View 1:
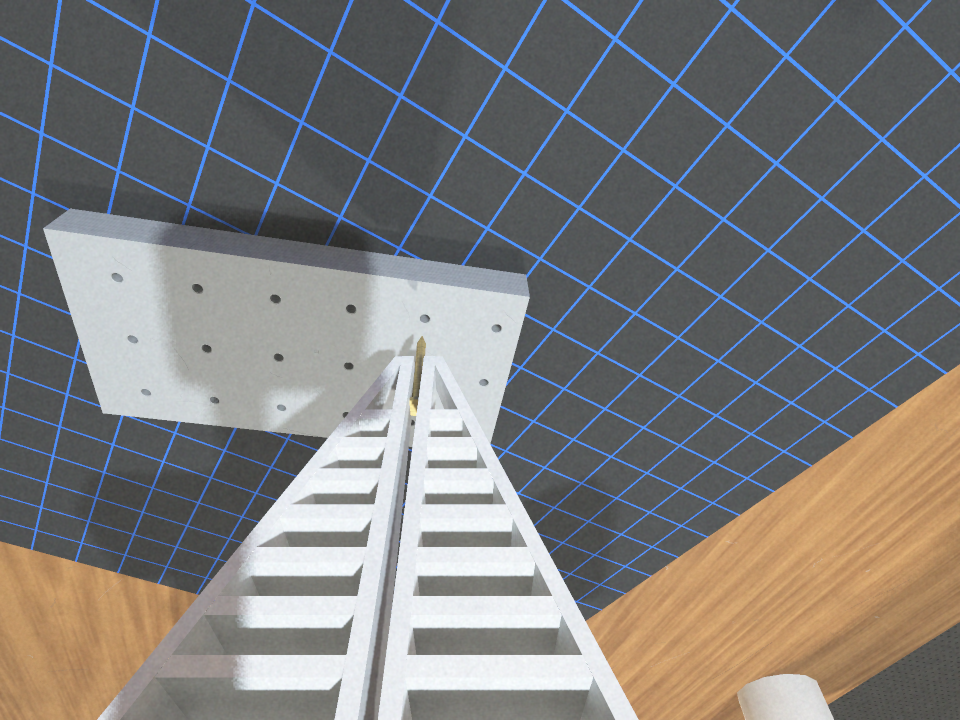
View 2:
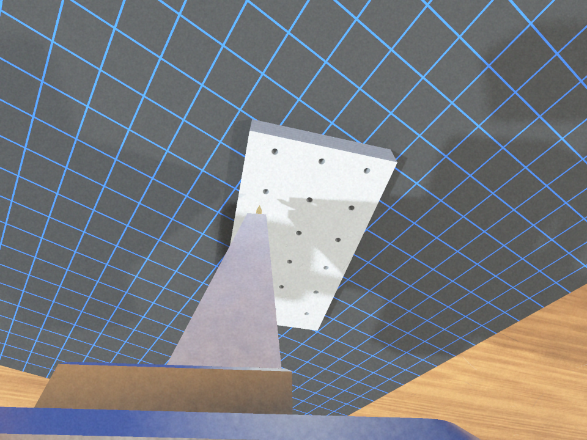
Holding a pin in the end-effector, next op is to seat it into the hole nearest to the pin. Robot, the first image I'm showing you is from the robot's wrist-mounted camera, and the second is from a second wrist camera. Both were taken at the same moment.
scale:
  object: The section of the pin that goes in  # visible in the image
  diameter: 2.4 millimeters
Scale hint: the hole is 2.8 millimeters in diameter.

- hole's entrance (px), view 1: (424, 319)
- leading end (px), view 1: (422, 336)
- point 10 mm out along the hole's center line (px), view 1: (422, 340)
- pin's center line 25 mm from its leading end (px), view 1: (416, 399)
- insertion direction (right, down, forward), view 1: [-0.01, -0.62, 0.79]
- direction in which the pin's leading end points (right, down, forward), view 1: [-0.02, -0.62, 0.79]
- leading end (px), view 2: (259, 205)
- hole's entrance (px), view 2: (265, 191)
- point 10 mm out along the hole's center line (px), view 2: (264, 204)
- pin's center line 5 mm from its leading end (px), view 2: (258, 212)
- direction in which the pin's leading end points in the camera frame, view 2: [0.00, -0.60, 0.80]
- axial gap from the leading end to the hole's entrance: 11 mm
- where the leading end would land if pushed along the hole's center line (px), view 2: (261, 191)
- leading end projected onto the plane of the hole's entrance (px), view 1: (424, 312)
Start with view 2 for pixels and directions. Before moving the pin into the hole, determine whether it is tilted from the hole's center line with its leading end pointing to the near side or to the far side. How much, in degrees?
far side, 1 deg
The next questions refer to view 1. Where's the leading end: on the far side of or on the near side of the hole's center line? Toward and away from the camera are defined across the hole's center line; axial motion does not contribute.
near side
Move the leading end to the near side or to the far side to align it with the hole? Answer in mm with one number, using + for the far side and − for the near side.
2
